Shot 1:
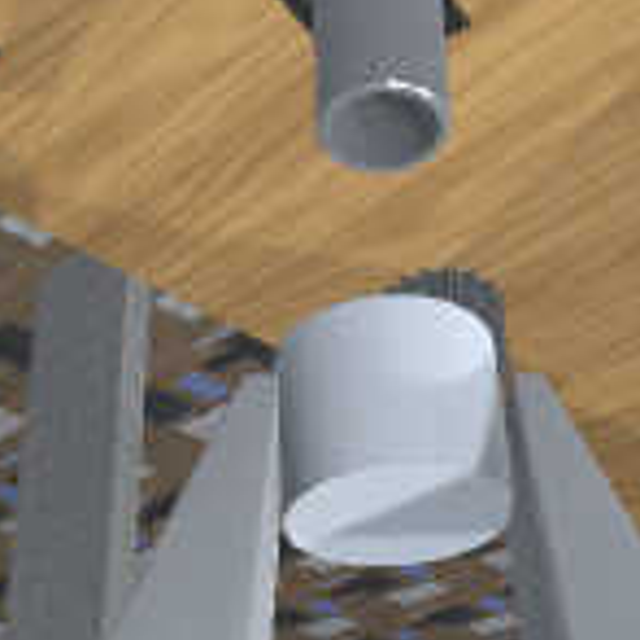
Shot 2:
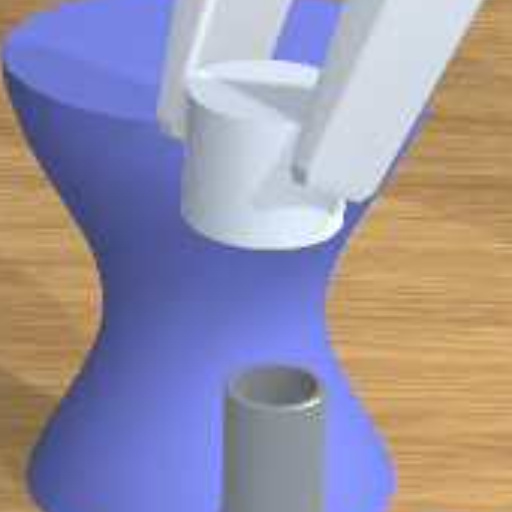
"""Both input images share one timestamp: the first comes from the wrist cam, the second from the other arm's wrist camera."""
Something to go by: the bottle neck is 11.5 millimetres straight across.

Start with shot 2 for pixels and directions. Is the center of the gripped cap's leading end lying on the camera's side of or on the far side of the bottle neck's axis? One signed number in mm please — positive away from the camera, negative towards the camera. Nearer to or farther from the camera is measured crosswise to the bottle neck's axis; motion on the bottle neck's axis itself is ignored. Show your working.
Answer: Shot 2: leading end at (262, 215), bottle neck at (275, 384)
Shot 1: leading end at (383, 354), bottle neck at (383, 131)
Let g be the gap along the axis, d the offset away from shot 2's camera, and s the offset to the right in shot 2
s ≈ -2.1 mm
In shot 2 it looks 17.7 mm out along the axis: 0.89 g + 0.46 d = 17.7
In shot 1 it looks 17.1 mm out along the axis: 0.76 g - 0.49 d - 0.43 s = 17.1
Solving: g = 20.5 mm, d = -1.2 mm
So: -1.2
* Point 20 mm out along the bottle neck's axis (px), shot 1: (392, 332)
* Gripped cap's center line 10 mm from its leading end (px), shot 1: (395, 468)
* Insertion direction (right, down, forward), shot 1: [-0.03, -0.87, 0.50]
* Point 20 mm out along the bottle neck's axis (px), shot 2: (281, 217)
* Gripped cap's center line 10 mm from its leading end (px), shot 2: (268, 127)
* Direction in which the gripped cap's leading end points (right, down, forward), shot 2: [-0.07, 0.87, 0.49]
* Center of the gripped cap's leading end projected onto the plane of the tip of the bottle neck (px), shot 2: (256, 388)
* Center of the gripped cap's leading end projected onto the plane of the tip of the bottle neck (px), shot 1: (375, 149)
